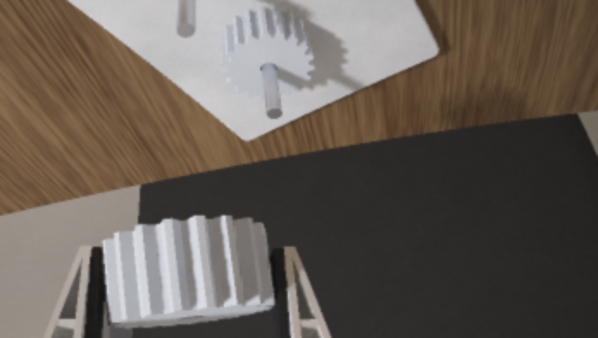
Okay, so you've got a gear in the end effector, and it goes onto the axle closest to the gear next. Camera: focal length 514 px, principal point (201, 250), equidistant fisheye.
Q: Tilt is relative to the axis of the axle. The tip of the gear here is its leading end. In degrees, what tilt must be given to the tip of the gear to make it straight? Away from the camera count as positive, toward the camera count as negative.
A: +15°
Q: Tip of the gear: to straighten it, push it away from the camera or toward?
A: Away
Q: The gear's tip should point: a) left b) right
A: b
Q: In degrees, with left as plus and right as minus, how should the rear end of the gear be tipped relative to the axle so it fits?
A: +7°
